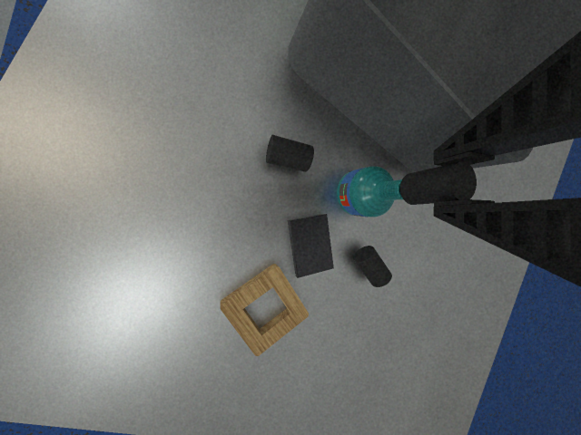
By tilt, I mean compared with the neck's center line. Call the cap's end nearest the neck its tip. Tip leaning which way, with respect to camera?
Toward the camera.

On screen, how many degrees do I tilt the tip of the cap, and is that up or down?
3°, up

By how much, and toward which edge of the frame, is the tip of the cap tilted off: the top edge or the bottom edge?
3° toward the bottom edge

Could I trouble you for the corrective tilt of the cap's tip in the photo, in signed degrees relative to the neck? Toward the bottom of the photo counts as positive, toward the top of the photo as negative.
-3°
